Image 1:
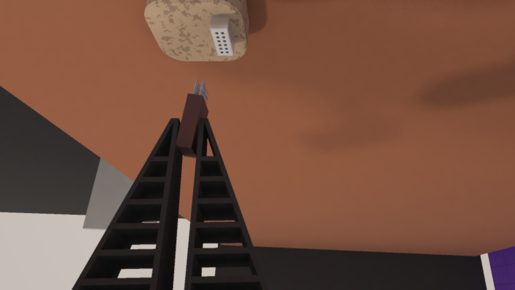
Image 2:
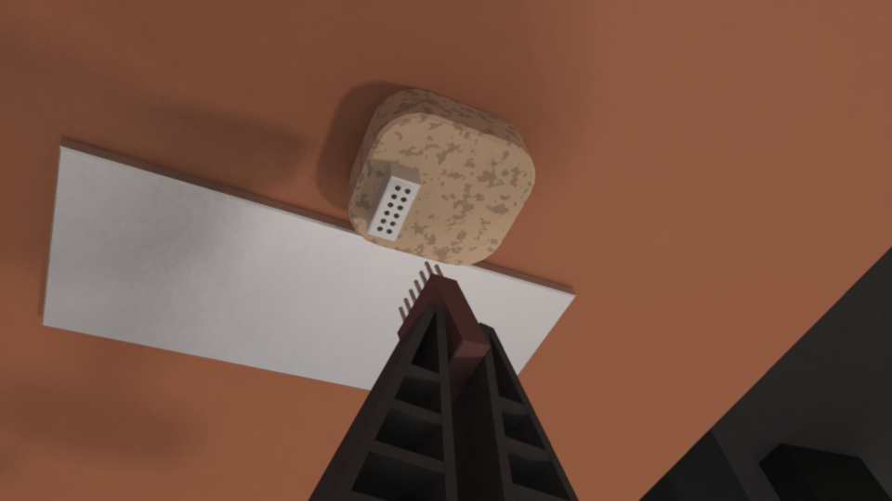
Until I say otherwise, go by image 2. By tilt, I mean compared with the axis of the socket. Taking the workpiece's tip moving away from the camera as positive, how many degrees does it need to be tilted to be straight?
-3°
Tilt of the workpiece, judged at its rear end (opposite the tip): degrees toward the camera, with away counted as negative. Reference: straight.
3°
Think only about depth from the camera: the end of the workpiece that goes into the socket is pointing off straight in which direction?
Away from the camera
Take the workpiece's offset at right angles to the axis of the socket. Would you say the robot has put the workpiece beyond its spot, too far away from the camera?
Yes
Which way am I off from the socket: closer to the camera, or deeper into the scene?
Deeper into the scene.
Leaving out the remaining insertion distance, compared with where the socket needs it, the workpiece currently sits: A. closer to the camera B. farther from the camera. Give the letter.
B
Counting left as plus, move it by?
4 mm
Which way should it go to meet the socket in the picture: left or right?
Left
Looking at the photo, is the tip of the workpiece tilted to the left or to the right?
To the left.
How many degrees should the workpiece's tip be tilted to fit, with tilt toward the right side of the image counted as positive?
10°
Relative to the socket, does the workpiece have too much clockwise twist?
Yes.
